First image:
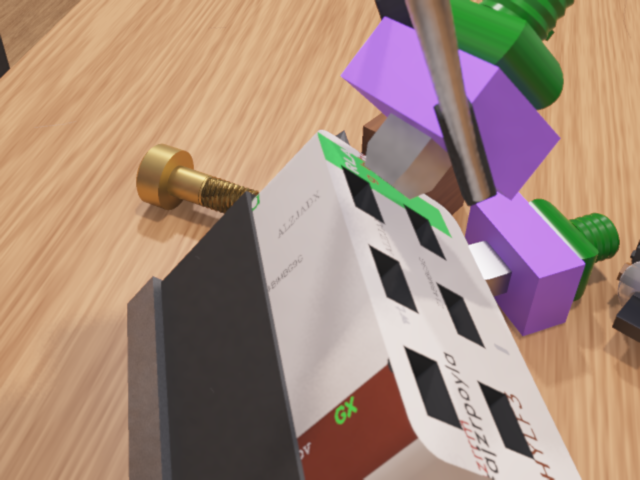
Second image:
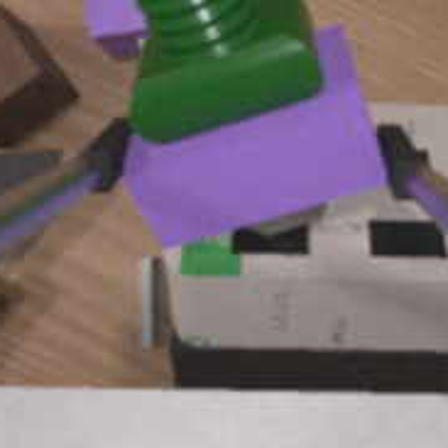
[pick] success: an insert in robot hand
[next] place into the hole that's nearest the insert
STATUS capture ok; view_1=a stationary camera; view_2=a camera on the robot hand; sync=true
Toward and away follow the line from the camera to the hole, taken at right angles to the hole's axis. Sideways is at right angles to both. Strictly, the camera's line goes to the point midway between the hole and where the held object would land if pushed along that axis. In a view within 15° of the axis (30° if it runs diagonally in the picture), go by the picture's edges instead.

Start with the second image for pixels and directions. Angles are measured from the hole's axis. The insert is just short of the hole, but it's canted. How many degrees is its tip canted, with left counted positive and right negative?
-20°
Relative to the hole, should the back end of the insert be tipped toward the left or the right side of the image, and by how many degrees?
Toward the right side, 20 degrees
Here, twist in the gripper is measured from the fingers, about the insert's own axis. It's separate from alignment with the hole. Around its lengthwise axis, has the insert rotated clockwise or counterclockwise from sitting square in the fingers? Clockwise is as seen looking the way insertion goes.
counterclockwise
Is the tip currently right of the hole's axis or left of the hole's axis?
right
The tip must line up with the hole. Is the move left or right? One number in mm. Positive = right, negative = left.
-5.5
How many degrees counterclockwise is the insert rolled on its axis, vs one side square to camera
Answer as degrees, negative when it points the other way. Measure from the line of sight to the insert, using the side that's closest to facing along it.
-12
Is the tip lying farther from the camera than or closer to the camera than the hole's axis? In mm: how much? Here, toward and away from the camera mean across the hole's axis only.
closer, 1.0 mm
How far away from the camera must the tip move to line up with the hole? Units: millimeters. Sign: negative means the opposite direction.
1.0
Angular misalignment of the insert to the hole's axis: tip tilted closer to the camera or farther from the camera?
closer
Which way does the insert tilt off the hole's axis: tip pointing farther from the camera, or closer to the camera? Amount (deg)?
closer, 5°
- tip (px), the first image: [386, 182]
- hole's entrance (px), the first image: [362, 194]
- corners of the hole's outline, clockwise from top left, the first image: [340, 164], [369, 182], [385, 225], [355, 206]
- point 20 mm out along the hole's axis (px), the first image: [408, 149]
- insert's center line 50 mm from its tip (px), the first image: [494, 42]
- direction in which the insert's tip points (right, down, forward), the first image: [-0.61, 0.79, 0.10]
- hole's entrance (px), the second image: [271, 235]
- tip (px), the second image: [293, 214]
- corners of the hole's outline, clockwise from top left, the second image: [233, 216], [309, 217], [310, 255], [230, 254]
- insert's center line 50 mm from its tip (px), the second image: [220, 54]
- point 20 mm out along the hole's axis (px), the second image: [272, 183]
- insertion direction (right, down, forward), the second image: [-0.04, 0.73, 0.68]
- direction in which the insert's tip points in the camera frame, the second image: [0.31, 0.75, 0.59]
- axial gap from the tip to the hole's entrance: 9.7 mm
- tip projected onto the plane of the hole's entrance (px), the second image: [291, 238]
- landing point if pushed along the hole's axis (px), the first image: [364, 204]
